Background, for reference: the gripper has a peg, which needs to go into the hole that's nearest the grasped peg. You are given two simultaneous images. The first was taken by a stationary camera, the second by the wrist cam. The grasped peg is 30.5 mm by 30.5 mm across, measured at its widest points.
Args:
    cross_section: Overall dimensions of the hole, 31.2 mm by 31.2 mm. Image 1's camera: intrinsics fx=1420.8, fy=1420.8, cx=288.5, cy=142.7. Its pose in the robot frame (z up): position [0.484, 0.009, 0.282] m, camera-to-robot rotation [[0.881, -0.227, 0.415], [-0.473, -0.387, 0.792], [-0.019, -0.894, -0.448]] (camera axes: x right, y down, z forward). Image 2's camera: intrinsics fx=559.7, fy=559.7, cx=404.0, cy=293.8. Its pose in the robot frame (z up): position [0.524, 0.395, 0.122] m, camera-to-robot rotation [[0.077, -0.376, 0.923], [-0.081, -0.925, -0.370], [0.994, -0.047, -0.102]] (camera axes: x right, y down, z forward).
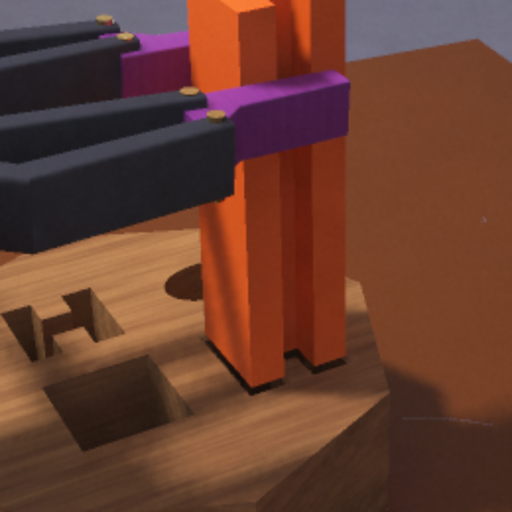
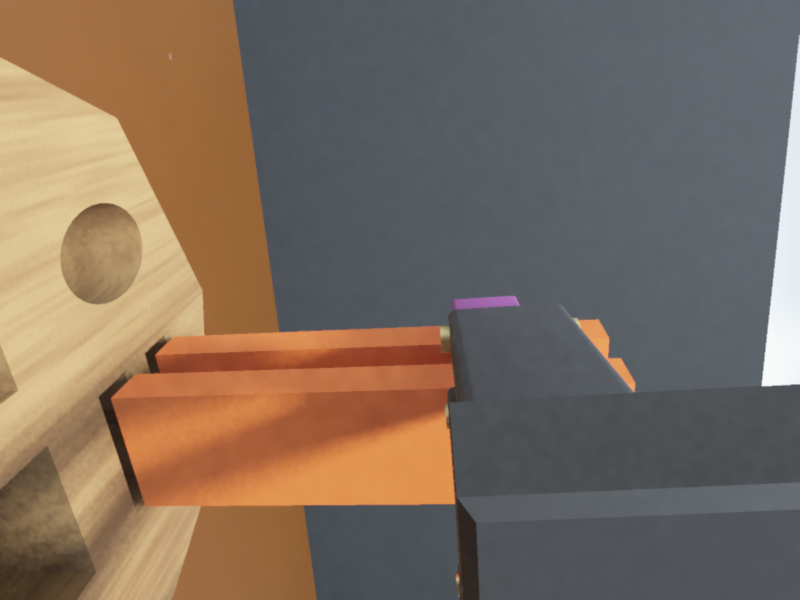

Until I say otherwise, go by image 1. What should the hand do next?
It's lined up and straight, so slide it straight in.
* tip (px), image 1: [274, 344]
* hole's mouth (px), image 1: [275, 349]
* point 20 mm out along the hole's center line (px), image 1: [273, 291]
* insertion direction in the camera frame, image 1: [0.02, 0.89, 0.45]
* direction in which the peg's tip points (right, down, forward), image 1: [0.02, 0.89, 0.45]
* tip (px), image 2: [160, 416]
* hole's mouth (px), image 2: [154, 416]
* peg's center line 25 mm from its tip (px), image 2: [254, 414]
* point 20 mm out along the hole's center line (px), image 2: [228, 414]
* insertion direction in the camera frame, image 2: [-0.99, 0.05, 0.10]
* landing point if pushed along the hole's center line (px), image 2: [153, 416]
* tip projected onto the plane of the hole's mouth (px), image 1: [274, 349]
